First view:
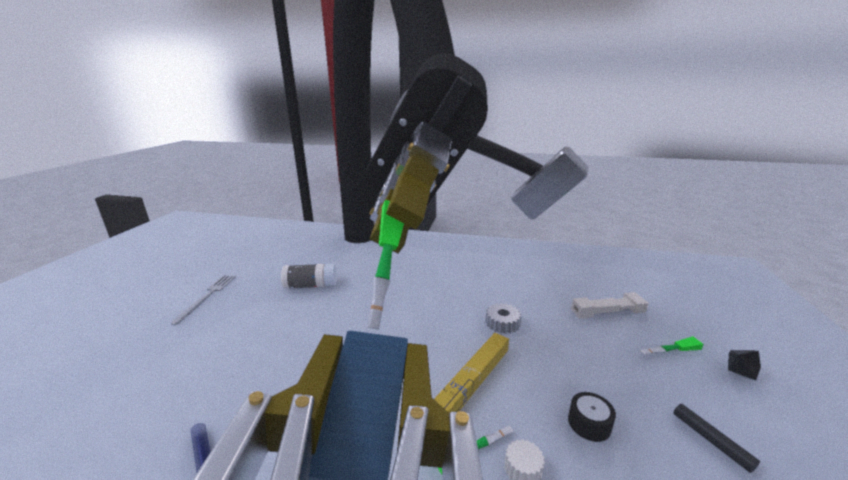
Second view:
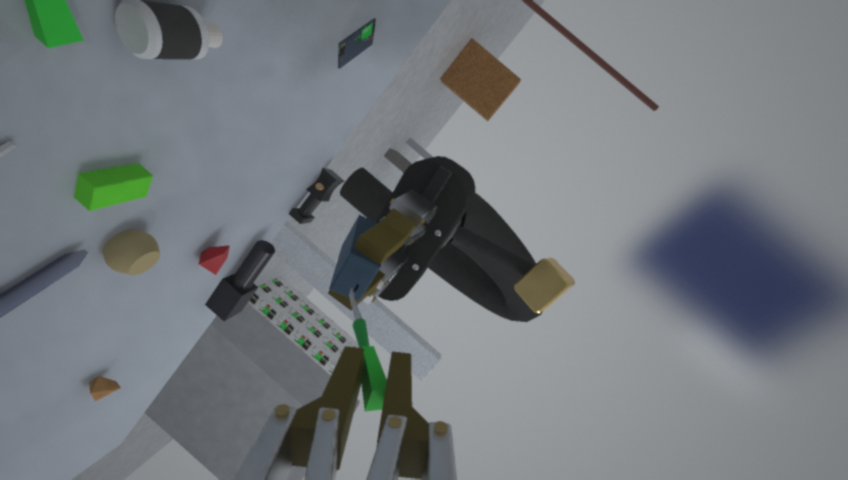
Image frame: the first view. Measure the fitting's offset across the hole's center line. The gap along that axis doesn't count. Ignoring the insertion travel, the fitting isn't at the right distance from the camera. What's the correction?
Bring it closer to the camera.

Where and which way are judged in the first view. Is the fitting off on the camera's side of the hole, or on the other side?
the other side

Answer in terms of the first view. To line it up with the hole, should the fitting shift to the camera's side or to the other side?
the camera's side

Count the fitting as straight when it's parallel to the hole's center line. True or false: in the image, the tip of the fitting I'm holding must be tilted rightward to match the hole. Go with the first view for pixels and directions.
False

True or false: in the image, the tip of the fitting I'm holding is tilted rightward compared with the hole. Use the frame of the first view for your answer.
True

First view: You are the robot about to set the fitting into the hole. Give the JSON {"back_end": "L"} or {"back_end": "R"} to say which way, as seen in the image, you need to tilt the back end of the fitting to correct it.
{"back_end": "R"}

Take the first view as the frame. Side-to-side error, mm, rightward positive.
2 mm

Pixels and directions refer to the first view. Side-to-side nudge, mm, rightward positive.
-2 mm

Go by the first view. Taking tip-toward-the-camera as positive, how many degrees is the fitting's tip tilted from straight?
-17 degrees

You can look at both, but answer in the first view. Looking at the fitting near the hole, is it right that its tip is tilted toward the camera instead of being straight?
No
